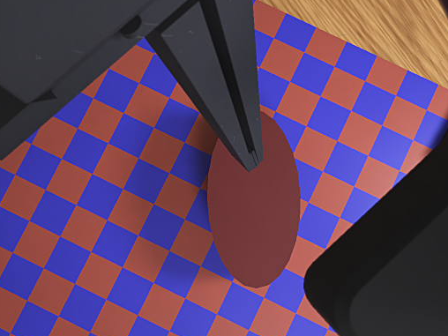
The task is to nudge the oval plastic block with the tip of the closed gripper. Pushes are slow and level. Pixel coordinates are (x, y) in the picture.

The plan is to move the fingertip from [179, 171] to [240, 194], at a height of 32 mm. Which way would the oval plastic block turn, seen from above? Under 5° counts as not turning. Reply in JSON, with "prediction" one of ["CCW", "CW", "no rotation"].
{"prediction": "no rotation"}
